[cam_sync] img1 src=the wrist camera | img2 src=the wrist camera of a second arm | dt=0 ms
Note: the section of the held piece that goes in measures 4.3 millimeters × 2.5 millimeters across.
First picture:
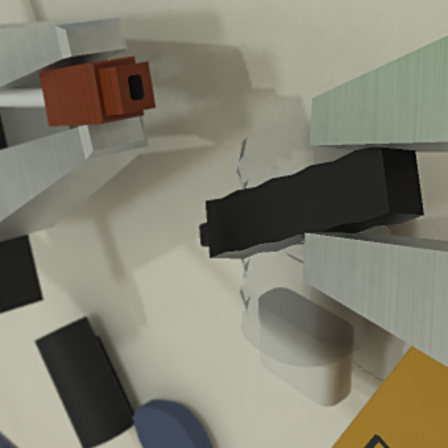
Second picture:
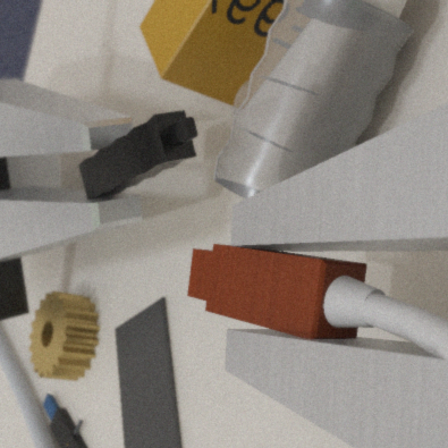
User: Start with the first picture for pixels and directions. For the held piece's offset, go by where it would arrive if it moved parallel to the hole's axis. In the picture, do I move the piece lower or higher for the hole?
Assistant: Move it higher in the picture.
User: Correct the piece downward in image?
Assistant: No
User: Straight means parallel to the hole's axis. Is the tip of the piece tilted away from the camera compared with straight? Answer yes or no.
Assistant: no
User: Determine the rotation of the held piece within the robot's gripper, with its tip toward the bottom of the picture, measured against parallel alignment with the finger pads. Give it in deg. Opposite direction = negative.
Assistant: 14.2
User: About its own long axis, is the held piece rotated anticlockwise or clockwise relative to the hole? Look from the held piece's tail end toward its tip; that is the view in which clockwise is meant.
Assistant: clockwise
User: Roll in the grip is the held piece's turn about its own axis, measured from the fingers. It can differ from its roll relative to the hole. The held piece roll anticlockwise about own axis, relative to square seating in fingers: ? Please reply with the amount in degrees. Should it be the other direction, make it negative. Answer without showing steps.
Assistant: -1.4
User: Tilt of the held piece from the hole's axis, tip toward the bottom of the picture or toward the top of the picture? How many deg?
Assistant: 14.8 deg down
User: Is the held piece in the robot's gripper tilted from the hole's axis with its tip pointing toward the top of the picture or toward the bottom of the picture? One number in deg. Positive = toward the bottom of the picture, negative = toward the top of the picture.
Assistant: 14.8
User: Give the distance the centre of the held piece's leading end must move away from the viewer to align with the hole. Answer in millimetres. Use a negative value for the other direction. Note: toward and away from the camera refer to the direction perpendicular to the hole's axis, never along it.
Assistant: -8
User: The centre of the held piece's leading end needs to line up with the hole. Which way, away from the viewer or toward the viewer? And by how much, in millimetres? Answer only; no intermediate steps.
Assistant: 8 mm toward
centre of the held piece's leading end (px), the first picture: [205, 235]
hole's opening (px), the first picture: [136, 87]
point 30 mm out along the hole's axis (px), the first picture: [230, 76]
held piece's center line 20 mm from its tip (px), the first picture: [277, 215]
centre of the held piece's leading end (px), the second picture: [191, 127]
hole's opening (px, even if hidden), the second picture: [205, 273]
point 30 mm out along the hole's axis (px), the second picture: [120, 255]
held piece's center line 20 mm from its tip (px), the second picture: [143, 153]
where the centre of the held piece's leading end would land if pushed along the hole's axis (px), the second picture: [232, 124]
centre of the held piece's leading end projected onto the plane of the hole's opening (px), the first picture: [169, 229]
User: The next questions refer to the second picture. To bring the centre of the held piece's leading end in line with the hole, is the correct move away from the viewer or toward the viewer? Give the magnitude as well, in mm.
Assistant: 4 mm toward
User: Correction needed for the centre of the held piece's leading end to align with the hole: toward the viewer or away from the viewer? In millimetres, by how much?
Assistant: 4 mm toward
